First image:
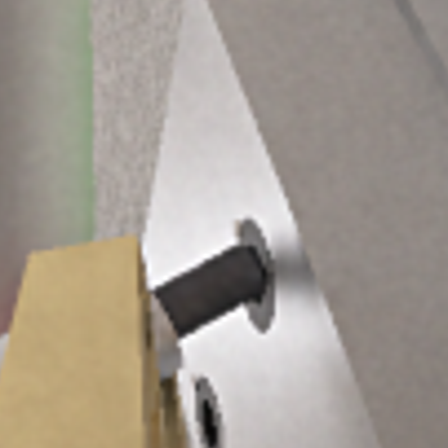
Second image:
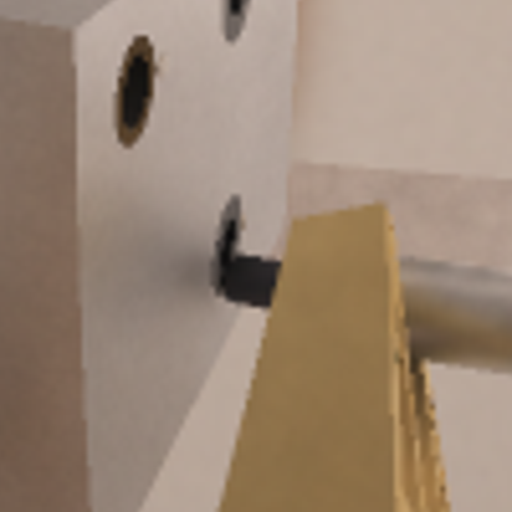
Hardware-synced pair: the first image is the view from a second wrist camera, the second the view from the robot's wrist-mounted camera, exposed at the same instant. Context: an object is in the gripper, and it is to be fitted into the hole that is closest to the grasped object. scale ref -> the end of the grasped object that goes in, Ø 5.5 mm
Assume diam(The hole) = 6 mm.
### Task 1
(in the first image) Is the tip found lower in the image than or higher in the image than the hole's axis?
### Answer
Higher
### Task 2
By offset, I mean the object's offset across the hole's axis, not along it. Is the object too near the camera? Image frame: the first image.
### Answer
Yes
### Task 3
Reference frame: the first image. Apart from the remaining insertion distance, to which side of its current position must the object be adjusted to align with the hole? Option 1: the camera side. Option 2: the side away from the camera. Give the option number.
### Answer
2
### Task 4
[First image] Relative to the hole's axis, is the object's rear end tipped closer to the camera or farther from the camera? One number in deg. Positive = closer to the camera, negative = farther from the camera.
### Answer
1
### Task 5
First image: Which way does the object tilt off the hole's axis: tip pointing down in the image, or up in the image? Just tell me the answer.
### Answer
Up
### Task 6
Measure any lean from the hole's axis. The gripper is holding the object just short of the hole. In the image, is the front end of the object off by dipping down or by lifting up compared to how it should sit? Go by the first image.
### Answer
up
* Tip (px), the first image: (256, 264)
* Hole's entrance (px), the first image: (255, 275)
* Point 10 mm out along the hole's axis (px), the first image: (153, 289)
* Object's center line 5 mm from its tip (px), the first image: (211, 290)
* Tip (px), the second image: (230, 277)
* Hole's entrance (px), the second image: (227, 245)
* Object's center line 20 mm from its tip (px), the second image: (396, 305)
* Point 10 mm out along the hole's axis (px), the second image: (317, 260)
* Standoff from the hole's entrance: 0.8 mm
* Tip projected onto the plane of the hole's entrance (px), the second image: (223, 276)
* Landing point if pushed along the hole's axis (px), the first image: (264, 263)
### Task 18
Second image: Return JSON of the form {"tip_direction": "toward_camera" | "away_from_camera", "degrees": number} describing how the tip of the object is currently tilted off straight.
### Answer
{"tip_direction": "away_from_camera", "degrees": 20}
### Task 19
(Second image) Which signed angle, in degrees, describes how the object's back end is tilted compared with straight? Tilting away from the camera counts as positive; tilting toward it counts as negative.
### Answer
-20°
